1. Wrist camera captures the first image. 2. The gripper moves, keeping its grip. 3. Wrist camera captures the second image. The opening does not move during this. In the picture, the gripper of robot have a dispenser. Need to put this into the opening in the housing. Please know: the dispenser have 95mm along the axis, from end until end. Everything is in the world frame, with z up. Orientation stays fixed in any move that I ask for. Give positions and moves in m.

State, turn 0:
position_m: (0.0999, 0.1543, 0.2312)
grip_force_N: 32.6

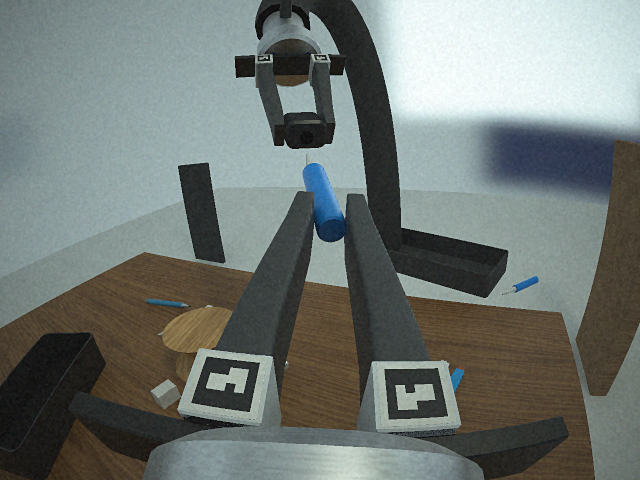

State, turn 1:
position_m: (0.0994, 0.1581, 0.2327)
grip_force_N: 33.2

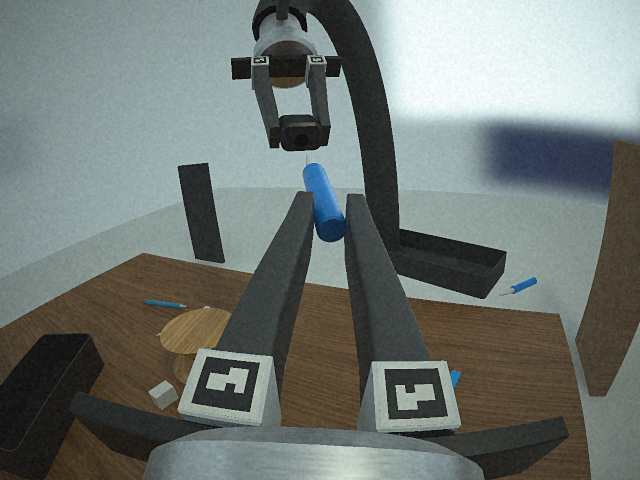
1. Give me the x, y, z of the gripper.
(0.0994, 0.1581, 0.2327)
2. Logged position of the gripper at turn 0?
(0.0999, 0.1543, 0.2312)
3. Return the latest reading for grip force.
33.2 N
